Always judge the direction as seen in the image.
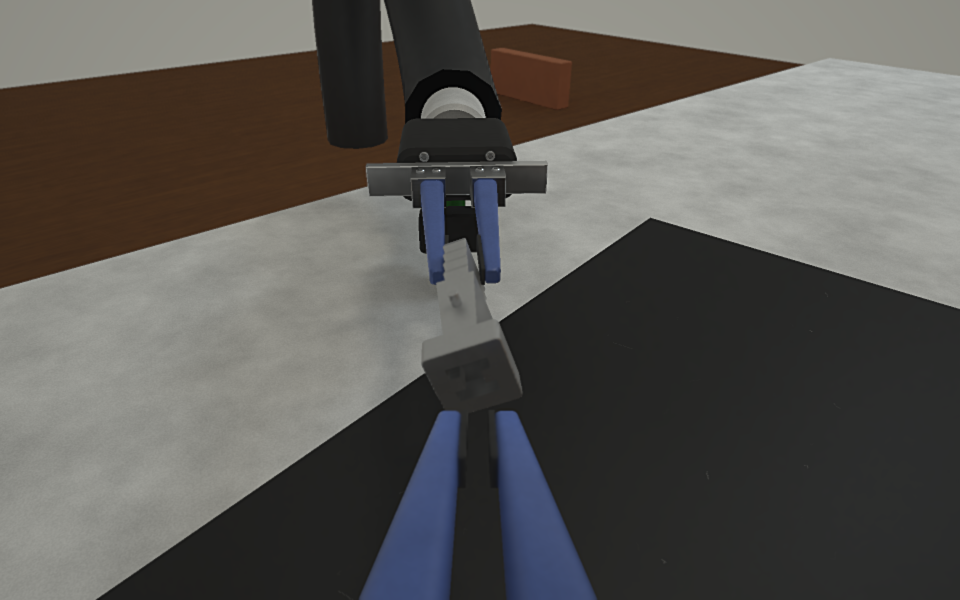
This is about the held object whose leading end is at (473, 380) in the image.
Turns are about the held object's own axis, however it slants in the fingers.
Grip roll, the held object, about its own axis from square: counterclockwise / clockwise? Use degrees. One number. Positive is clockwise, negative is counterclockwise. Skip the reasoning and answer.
-19
